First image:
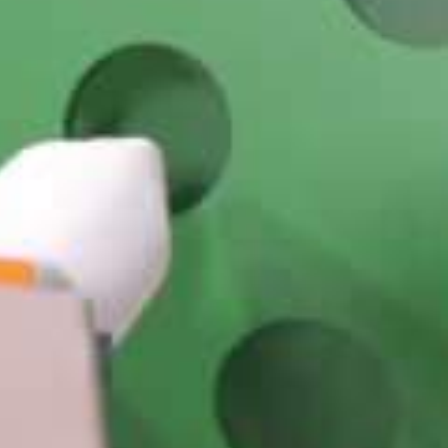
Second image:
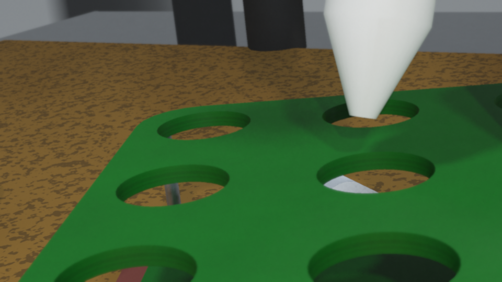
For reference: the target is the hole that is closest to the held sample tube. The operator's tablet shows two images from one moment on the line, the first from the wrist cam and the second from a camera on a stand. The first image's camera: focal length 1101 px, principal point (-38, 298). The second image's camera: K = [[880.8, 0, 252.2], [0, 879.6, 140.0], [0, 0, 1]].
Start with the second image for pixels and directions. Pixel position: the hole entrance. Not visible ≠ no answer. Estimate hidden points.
(375, 171)
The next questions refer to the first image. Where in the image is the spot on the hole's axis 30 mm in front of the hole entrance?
(75, 147)
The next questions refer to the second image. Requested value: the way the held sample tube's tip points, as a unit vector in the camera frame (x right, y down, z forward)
[-0.14, 0.99, 0.07]
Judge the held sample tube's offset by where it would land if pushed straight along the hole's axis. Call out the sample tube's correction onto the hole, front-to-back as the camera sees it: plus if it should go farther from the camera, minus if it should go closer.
-4.9 mm
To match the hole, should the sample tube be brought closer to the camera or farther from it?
Closer
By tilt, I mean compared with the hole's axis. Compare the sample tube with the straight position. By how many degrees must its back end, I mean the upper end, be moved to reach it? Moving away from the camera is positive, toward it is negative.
-15°
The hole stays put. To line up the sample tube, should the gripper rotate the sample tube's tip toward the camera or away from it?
Rotate the tip 15° away from the camera.
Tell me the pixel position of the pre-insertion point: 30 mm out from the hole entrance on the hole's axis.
(367, 58)
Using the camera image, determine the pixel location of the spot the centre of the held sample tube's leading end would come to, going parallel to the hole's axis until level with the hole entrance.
(366, 165)
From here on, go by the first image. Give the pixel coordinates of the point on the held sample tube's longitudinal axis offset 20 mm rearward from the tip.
(92, 215)
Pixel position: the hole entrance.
(144, 133)
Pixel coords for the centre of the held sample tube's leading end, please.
(142, 158)
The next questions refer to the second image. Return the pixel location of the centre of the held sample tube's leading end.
(362, 117)
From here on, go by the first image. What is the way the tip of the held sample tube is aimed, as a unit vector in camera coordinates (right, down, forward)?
[0.48, -0.51, 0.71]
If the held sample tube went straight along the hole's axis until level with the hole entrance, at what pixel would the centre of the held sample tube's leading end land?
(169, 151)
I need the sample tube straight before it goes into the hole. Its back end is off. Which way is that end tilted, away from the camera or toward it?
Away from the camera.
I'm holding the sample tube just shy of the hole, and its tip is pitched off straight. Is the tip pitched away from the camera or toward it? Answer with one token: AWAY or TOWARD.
TOWARD
